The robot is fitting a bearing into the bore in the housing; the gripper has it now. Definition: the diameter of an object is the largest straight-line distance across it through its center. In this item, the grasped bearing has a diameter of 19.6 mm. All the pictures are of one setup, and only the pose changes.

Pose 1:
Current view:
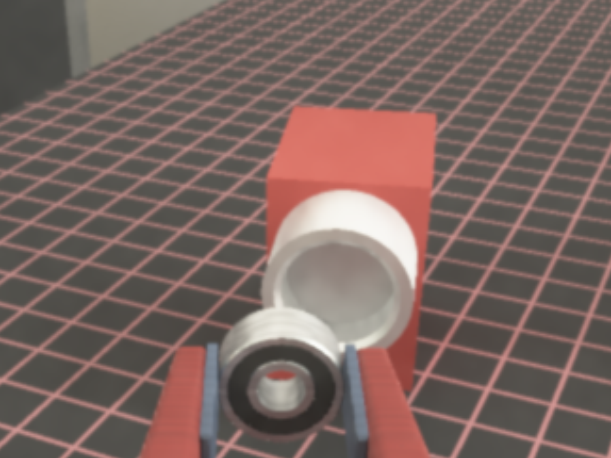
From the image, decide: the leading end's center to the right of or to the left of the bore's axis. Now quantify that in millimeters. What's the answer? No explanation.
7 mm left
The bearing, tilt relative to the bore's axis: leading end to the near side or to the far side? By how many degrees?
2.4 degrees to the far side
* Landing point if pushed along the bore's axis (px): (298, 291)
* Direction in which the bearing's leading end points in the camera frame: [0.01, -0.54, 0.84]

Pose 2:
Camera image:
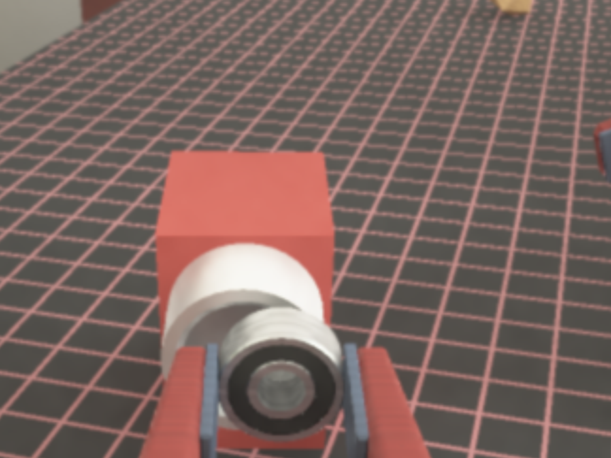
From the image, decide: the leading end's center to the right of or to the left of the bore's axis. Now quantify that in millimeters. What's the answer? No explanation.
6 mm right
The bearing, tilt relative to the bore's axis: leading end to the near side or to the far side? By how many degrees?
0.0 degrees
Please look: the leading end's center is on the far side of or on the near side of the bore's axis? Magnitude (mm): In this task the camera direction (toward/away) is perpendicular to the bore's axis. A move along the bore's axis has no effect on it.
2 mm to the near side
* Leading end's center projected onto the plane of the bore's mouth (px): (280, 353)
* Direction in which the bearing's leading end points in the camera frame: [0.01, -0.54, 0.84]

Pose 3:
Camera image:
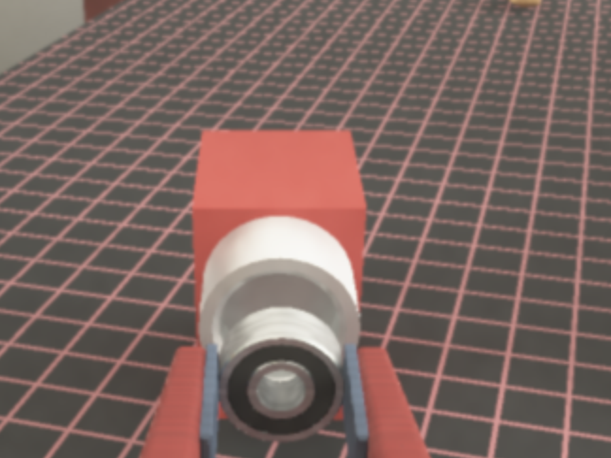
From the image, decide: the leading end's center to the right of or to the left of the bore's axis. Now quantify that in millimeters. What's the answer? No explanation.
0 mm
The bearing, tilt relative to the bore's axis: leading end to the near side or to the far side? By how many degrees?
0.0 degrees
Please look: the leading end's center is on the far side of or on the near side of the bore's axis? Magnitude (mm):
0 mm
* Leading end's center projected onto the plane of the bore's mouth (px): (279, 330)
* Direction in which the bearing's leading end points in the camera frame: [0.01, -0.54, 0.84]

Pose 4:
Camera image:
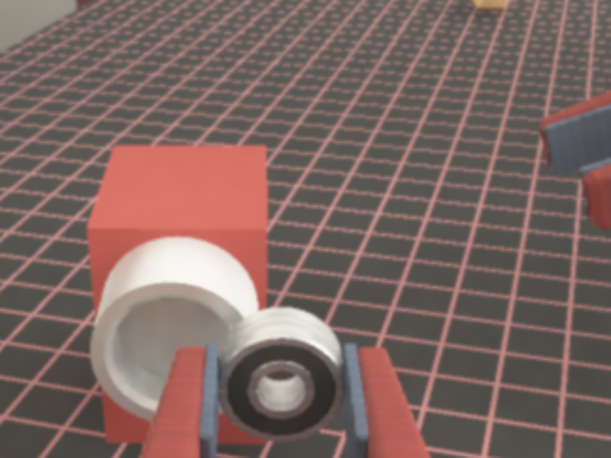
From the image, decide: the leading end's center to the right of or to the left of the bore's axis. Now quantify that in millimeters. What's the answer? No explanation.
17 mm right
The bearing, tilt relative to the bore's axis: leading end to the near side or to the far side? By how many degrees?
0.0 degrees
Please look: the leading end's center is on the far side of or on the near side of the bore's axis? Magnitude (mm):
1 mm to the near side
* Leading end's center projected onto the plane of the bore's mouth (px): (280, 355)
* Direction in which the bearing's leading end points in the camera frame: [0.01, -0.54, 0.84]

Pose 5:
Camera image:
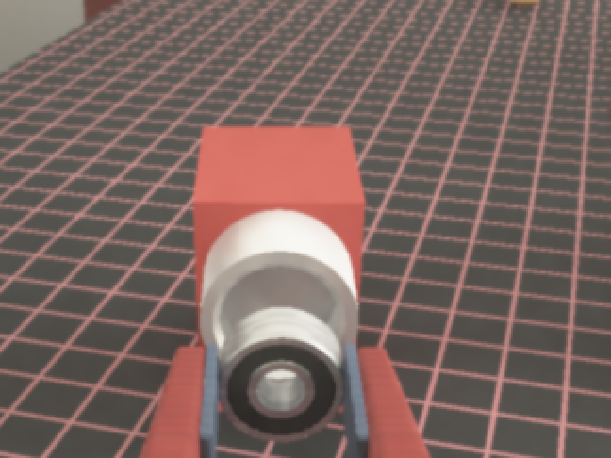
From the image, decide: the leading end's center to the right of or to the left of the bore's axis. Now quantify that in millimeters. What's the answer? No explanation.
0 mm
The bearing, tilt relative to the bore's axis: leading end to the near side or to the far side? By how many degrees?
0.0 degrees
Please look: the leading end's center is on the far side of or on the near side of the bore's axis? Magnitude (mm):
0 mm
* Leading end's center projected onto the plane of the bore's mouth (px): (279, 322)
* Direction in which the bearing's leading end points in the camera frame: [0.01, -0.54, 0.84]

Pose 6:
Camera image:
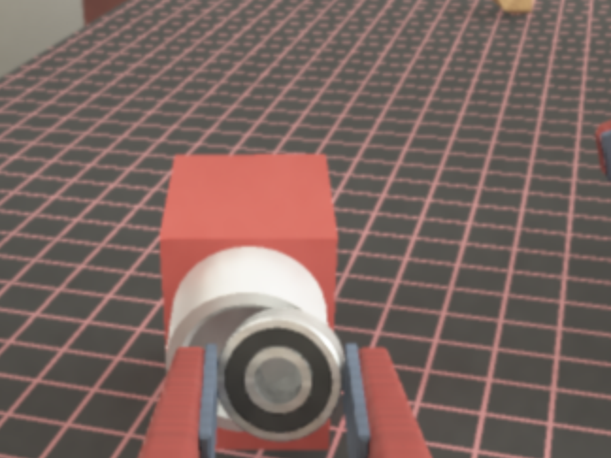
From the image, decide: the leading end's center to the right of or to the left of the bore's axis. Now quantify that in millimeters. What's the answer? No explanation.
6 mm right
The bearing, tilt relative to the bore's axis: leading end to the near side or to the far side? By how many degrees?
18.6 degrees to the far side
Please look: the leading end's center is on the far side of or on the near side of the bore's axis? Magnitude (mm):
2 mm to the near side
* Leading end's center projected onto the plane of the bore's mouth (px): (283, 356)
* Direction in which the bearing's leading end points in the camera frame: [0.15, -0.24, 0.96]
